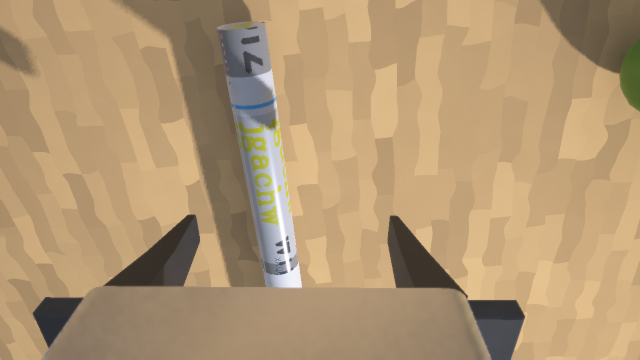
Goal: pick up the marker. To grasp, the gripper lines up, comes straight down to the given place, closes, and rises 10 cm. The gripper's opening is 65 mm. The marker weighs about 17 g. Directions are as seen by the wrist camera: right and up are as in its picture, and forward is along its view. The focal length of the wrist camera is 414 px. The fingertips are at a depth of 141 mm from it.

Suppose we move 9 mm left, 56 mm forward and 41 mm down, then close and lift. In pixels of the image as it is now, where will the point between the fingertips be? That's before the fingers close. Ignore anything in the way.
[281, 299]

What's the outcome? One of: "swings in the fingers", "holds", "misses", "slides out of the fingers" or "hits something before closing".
holds
